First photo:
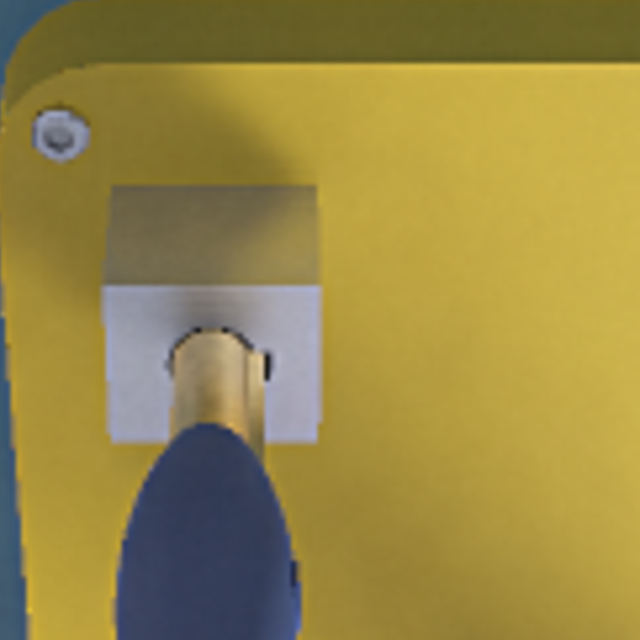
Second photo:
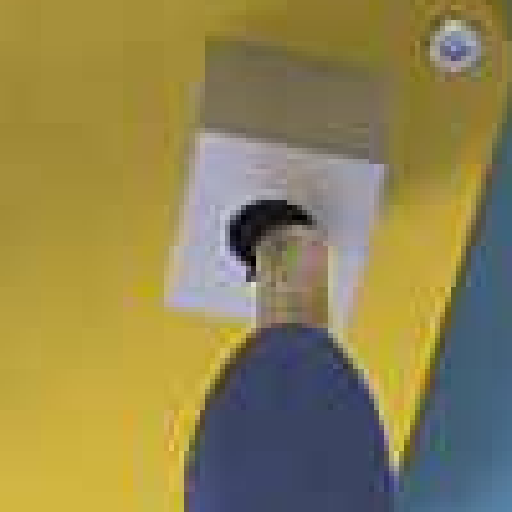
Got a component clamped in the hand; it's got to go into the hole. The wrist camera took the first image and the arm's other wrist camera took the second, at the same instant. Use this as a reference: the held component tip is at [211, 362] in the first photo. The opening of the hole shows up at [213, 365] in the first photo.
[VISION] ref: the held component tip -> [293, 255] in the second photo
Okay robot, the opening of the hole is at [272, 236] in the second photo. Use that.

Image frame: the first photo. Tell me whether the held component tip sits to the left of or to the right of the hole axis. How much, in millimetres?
left, 0.1 mm
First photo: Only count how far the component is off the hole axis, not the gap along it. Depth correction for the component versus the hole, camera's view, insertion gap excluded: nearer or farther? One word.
farther
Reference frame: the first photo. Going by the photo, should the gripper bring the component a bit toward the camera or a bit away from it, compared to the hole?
A bit away from the camera, 1.7 mm.
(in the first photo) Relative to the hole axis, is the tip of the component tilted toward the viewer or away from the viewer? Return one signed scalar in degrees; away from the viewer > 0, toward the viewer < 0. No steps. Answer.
0
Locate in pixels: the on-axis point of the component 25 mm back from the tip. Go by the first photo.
[207, 568]
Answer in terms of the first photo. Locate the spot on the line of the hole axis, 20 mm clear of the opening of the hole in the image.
[209, 526]
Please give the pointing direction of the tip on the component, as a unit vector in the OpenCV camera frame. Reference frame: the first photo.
[0.00, -0.67, 0.74]
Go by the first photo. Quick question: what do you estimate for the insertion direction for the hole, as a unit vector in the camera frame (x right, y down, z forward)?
[0.00, -0.68, 0.74]
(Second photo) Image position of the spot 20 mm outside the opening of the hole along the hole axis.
[265, 392]
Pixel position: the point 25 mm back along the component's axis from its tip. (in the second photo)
[289, 458]
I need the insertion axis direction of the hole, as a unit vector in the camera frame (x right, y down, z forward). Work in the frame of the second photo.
[0.00, -0.68, 0.73]
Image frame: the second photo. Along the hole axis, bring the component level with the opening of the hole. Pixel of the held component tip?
[294, 240]
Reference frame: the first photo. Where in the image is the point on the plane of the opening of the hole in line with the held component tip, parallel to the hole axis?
[212, 346]
